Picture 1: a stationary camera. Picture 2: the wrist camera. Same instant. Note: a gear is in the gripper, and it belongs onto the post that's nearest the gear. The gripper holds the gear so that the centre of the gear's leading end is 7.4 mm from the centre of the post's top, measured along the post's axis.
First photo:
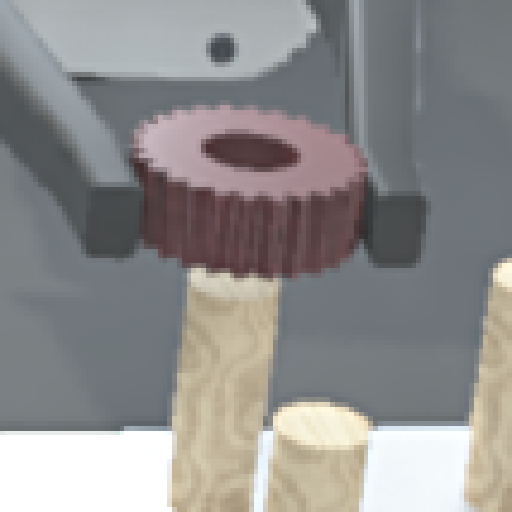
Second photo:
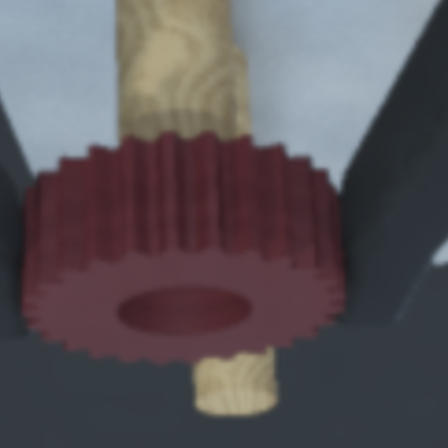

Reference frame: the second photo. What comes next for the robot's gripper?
It's lined up and straight, so slide it straight on.
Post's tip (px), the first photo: (234, 281)
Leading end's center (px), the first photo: (240, 231)
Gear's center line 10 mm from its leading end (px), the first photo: (249, 162)
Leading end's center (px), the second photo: (180, 203)
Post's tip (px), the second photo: (177, 138)
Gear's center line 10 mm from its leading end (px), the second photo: (183, 296)
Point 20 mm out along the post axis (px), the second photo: (184, 321)
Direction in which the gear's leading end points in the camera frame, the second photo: [-0.04, -0.93, 0.36]
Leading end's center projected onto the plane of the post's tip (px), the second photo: (178, 138)
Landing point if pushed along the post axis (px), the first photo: (235, 281)
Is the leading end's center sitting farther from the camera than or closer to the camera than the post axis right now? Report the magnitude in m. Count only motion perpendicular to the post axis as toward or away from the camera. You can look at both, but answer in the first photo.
0.000 m
